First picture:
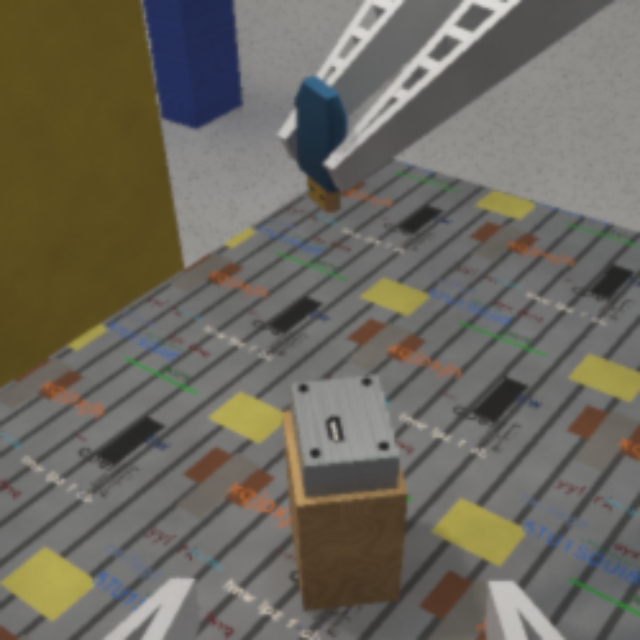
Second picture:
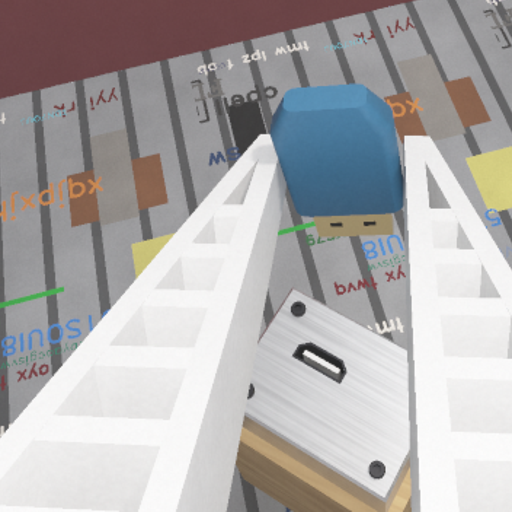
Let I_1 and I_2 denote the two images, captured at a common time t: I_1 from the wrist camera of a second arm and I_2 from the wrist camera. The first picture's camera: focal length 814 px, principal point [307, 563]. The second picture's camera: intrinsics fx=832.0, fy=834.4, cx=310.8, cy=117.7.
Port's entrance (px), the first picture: [334, 429]
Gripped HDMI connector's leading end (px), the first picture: [322, 202]
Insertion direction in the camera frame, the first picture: [0.03, 0.64, 0.77]
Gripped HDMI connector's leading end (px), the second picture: [356, 226]
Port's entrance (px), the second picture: [321, 360]
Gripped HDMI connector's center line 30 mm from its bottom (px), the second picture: [331, 125]
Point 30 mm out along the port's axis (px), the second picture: [314, 318]
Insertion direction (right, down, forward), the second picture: [0.06, 0.58, 0.81]
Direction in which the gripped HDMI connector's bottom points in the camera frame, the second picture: [0.17, 0.64, 0.75]
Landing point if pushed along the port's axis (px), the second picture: [363, 377]
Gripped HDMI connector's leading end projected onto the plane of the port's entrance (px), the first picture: [326, 409]
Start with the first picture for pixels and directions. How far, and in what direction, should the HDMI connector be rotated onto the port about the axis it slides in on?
28 degrees clockwise
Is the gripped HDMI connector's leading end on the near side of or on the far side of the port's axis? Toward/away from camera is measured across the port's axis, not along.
Far side
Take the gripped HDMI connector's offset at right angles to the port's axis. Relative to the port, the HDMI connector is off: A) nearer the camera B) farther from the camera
B
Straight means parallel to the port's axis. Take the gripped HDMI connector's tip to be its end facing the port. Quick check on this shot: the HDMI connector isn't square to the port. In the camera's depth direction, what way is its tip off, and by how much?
Away from the camera, 8°
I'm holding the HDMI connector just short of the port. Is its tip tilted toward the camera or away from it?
Away from the camera.
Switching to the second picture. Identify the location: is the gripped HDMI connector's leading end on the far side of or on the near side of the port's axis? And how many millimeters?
Near side, 5.9 mm
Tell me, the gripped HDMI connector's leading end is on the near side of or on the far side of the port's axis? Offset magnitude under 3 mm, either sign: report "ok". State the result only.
Near side
